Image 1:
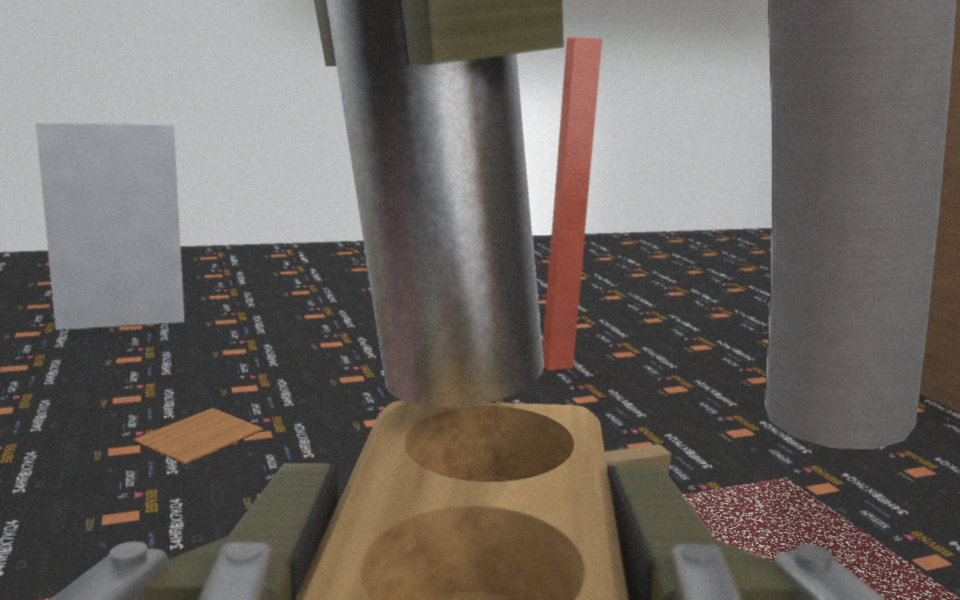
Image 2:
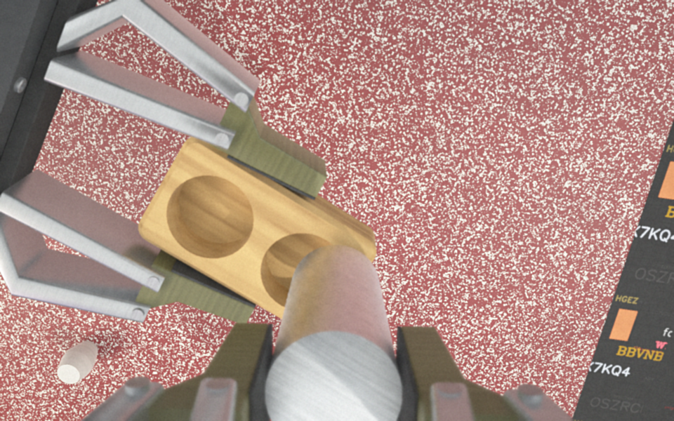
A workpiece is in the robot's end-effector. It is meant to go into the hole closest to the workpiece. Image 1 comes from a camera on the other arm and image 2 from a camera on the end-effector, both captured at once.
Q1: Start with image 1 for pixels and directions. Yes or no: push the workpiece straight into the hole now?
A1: No. Tilt the workpiece's tail end 6° right, pivoting on its tip. Shift the workpiece 0.0048 m right and 0.0114 m toward the camera. Then guide it straight in.
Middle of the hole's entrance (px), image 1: (489, 440)
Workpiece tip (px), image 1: (464, 371)
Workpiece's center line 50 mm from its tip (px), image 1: (433, 113)
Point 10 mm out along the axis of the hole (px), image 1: (489, 390)
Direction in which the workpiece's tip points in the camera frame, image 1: [0.10, 0.94, 0.31]
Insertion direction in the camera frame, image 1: [0.00, 0.96, 0.29]
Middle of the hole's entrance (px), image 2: (303, 273)
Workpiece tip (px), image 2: (335, 287)
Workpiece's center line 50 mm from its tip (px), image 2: (334, 347)
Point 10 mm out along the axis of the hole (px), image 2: (300, 284)
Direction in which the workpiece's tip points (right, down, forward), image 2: [0.01, -0.20, 0.98]
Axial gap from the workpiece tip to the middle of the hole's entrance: 0.0093 m
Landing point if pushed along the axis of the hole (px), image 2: (336, 276)
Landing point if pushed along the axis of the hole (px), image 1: (464, 414)
